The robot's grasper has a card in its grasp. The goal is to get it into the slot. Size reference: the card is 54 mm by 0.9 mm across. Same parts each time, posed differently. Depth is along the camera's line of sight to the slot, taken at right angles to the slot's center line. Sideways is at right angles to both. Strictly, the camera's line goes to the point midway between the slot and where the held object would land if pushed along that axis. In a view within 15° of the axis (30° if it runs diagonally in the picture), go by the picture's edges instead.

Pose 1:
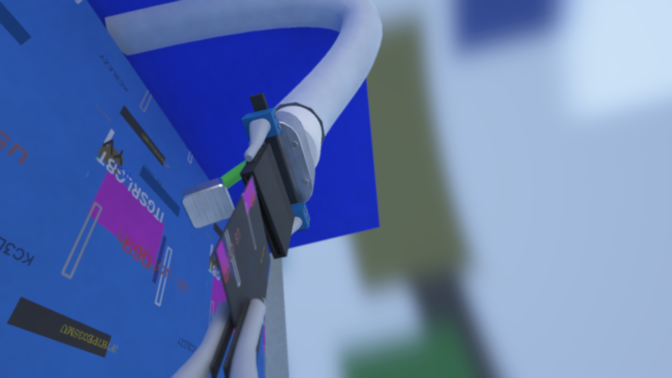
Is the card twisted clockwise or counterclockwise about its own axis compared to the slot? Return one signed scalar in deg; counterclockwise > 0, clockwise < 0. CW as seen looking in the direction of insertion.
-7

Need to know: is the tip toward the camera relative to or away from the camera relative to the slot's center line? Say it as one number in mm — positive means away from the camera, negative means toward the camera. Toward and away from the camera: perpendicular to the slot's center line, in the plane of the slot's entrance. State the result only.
-2
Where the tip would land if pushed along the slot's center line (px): (263, 214)
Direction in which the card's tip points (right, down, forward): [-0.13, -0.30, 0.95]

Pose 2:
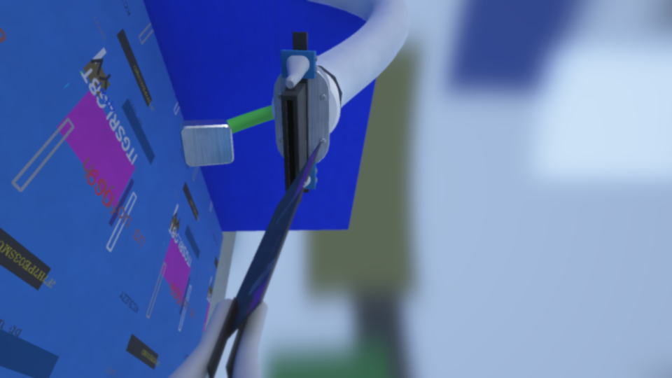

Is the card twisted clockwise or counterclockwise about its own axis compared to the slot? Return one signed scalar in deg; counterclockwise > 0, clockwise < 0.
-30

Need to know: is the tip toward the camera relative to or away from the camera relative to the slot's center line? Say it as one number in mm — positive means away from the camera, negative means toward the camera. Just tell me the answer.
9
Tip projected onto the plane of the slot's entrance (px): (298, 171)
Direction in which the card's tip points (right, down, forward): [0.15, -0.62, 0.77]

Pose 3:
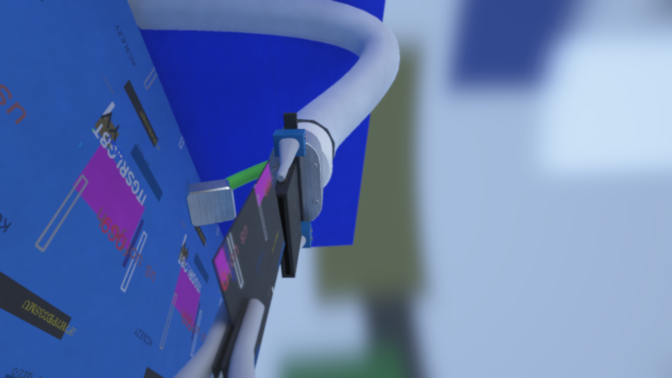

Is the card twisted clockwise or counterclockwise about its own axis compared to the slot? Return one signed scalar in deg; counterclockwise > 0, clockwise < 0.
3

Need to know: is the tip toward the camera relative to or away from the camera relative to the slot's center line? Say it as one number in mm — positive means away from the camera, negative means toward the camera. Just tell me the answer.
-23
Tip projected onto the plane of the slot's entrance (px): (278, 202)
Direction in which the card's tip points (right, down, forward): [-0.01, -0.42, 0.91]

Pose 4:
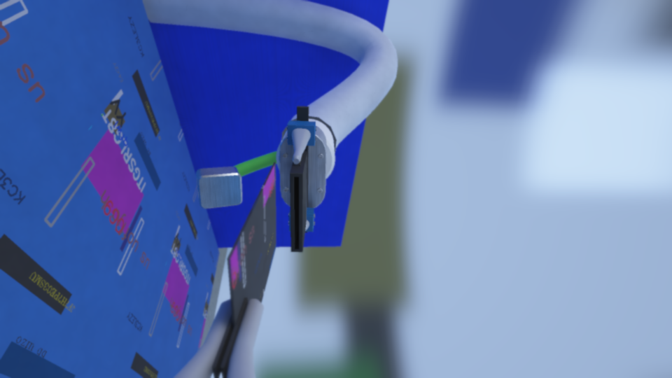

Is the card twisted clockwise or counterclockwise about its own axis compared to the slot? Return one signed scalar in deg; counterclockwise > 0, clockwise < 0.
-2

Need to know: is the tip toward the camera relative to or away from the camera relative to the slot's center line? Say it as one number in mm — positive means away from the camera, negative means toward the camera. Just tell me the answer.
-18
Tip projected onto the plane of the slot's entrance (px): (282, 186)
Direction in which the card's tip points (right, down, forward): [-0.03, -0.40, 0.92]

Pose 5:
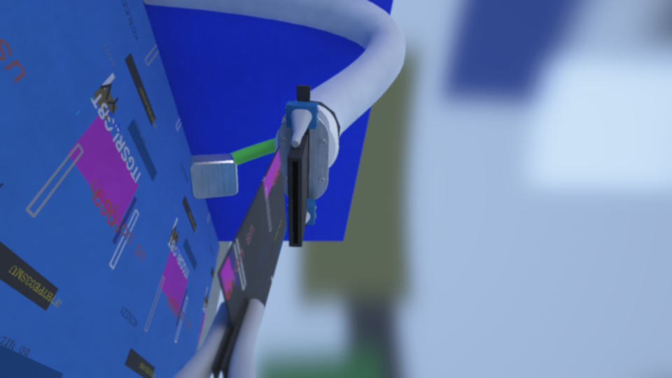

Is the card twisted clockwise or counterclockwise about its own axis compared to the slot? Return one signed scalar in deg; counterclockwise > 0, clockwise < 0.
1

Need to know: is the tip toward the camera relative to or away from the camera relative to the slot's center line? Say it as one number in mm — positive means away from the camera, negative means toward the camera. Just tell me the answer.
-13
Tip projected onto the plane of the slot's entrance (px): (285, 182)
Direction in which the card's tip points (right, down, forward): [0.04, -0.53, 0.85]

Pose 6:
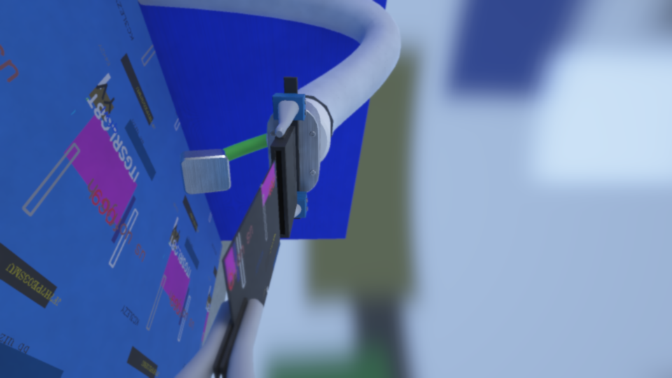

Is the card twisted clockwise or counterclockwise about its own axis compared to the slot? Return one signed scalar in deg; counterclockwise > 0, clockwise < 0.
0

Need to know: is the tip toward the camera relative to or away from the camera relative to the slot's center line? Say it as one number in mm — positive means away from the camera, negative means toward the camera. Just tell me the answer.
0
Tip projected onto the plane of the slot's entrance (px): (280, 195)
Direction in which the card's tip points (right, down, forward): [-0.01, -0.42, 0.91]

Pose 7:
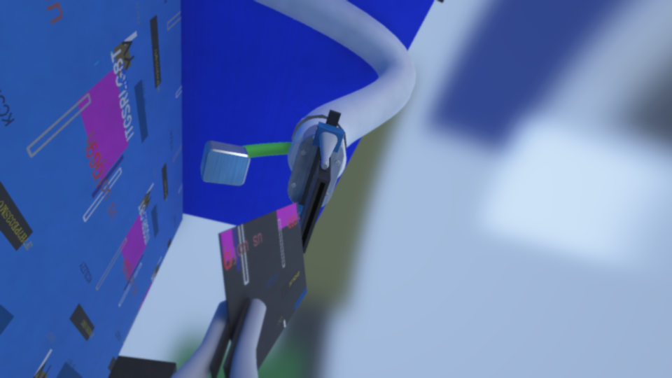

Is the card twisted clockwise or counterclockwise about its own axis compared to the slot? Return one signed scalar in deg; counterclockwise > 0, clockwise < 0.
25

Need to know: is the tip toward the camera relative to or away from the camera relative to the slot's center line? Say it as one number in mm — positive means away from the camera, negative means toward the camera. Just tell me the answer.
-1
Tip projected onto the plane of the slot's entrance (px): (306, 216)
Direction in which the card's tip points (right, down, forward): [0.16, -0.07, 0.98]
